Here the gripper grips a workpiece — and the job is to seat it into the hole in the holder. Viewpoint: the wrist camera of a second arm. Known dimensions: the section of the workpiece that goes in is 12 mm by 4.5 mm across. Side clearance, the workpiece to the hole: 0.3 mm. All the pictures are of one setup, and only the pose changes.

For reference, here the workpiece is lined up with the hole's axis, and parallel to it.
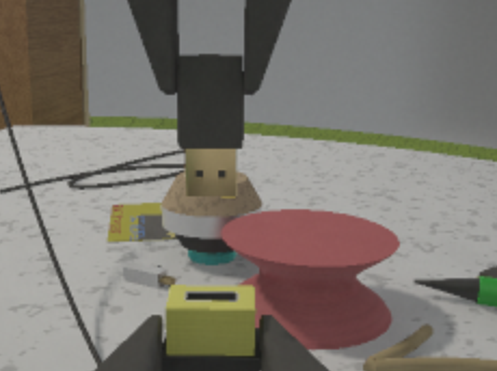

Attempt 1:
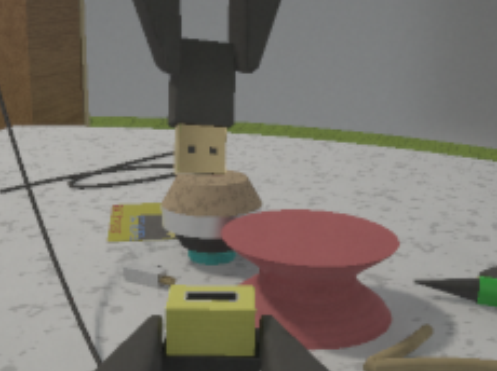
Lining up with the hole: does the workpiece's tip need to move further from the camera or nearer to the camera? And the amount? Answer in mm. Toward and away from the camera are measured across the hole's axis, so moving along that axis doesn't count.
Nearer, 4.2 mm

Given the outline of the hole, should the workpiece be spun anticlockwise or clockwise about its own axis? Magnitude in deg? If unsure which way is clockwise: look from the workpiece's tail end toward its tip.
Clockwise, 18.6°

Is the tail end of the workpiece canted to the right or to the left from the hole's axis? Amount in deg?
Right, 1.6°

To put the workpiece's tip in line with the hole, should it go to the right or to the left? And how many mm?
Right, 2.8 mm
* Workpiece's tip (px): (199, 174)
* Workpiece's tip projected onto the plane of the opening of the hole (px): (200, 289)
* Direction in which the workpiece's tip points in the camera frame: [-0.02, 0.99, 0.13]

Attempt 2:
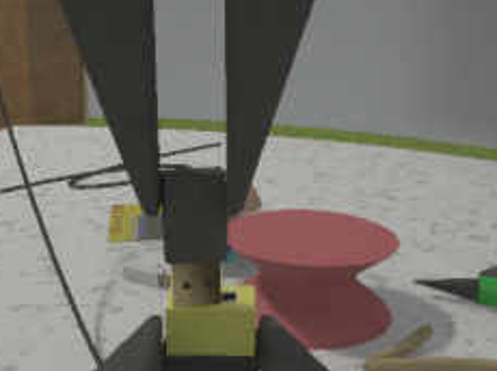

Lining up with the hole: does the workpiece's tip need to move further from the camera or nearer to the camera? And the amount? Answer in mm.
Further, 4.3 mm

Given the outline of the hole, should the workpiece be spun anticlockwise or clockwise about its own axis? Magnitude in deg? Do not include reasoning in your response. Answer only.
Clockwise, 10.2°

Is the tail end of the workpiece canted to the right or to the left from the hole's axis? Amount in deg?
Left, 0.8°

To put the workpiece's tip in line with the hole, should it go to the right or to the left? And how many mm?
Right, 3.7 mm
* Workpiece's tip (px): (196, 302)
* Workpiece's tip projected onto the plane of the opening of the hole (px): (196, 303)
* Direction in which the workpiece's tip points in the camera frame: [0.02, 0.87, 0.48]

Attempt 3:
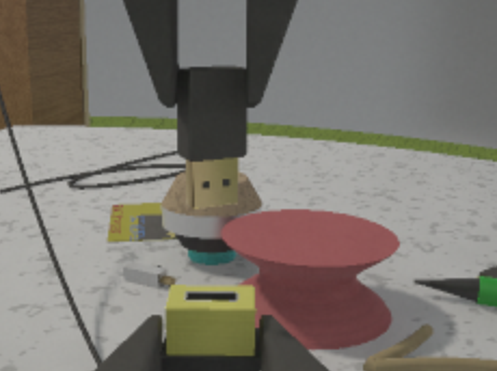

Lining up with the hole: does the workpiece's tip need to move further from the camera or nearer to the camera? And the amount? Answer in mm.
Nearer, 2.0 mm

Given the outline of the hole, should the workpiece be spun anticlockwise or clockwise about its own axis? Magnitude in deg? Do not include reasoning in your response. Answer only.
Clockwise, 27.6°

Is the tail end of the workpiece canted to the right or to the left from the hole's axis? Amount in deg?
0.0°

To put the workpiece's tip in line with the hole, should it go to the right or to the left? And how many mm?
Left, 0.2 mm
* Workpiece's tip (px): (212, 204)
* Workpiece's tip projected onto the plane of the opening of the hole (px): (212, 293)
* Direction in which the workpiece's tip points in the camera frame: [0.00, 0.87, 0.48]

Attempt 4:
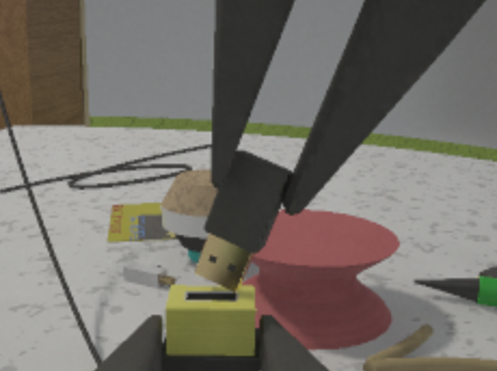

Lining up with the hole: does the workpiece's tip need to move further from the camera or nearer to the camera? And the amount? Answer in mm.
Nearer, 3.7 mm

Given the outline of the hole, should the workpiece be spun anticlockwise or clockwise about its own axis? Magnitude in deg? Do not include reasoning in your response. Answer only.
Anticlockwise, 17.0°

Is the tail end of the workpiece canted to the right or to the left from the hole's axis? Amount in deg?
Right, 19.8°

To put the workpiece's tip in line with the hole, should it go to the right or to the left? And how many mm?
Left, 1.5 mm
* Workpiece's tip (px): (217, 280)
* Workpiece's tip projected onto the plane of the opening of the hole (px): (217, 290)
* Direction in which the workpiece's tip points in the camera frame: [-0.34, 0.82, 0.46]

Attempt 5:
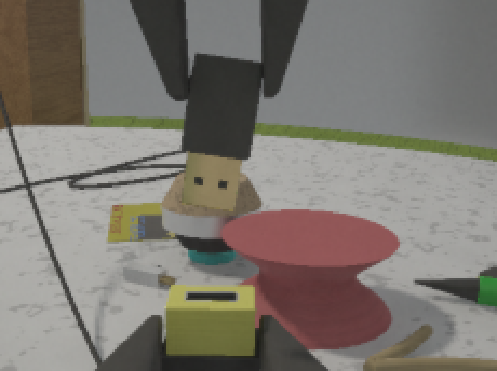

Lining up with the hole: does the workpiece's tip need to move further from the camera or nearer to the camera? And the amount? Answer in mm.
Further, 11.2 mm

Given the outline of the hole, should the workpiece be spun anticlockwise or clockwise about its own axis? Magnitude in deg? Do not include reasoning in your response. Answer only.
Anticlockwise, 1.1°

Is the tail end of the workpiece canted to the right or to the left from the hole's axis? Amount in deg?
Right, 8.2°

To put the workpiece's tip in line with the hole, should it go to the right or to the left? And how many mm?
Right, 0.8 mm
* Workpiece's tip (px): (207, 205)
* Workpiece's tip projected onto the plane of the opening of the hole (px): (208, 315)
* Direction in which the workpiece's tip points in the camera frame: [-0.14, 0.89, 0.44]

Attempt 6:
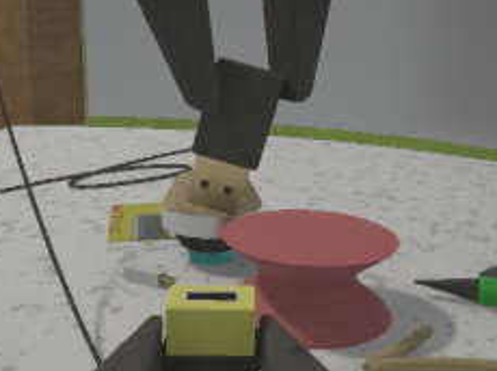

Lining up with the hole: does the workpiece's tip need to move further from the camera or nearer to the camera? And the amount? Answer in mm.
Further, 9.4 mm

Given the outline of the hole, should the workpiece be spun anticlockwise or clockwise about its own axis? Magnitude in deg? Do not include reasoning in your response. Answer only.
Anticlockwise, 3.5°

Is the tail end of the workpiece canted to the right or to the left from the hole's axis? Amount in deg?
Right, 15.1°

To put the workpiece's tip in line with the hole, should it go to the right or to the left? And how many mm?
Right, 0.1 mm
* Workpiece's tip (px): (210, 207)
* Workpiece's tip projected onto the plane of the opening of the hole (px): (211, 312)
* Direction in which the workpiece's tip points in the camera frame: [-0.26, 0.83, 0.50]
